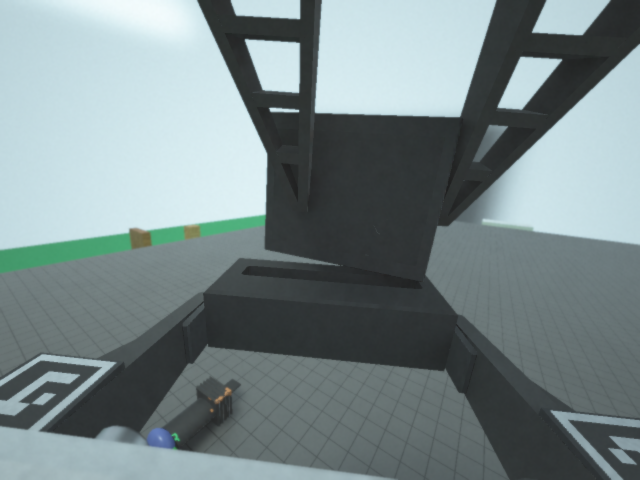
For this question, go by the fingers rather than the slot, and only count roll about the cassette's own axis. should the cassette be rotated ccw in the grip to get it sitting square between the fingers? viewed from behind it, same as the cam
yes
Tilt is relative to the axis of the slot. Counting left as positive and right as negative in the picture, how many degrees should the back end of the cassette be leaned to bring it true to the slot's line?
2°
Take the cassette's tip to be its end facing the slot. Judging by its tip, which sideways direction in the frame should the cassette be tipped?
Right
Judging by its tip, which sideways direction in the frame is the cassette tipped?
Left
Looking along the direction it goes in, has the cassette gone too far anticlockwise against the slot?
No
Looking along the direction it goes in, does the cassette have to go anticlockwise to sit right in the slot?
Yes
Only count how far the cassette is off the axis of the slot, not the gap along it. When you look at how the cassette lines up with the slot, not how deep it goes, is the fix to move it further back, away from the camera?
No
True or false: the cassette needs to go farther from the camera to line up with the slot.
False
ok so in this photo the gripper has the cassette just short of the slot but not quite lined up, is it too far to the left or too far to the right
too far to the right
